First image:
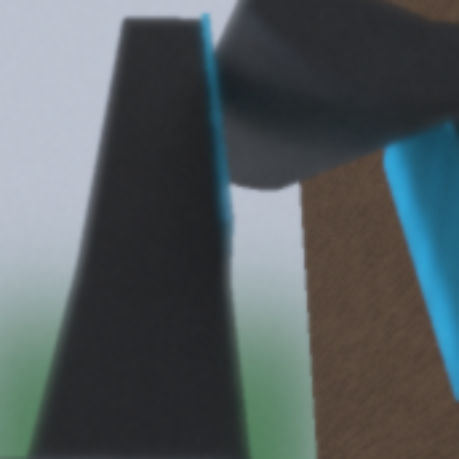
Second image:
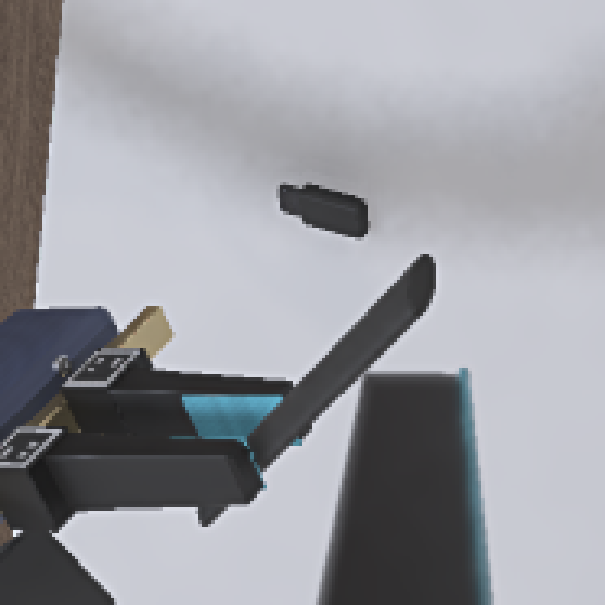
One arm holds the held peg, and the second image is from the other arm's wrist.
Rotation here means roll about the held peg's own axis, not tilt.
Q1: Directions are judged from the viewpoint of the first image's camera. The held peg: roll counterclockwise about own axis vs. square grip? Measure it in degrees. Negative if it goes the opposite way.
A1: -20

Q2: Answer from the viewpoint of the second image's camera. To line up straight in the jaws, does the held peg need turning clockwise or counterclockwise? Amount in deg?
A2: Clockwise, 20 degrees
